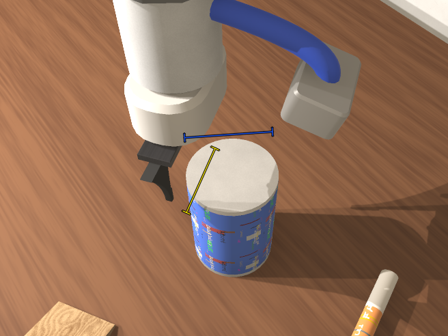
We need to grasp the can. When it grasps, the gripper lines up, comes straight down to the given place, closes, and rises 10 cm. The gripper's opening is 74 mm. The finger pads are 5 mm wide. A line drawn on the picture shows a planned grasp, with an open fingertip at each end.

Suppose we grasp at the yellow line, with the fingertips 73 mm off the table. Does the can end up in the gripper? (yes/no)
no
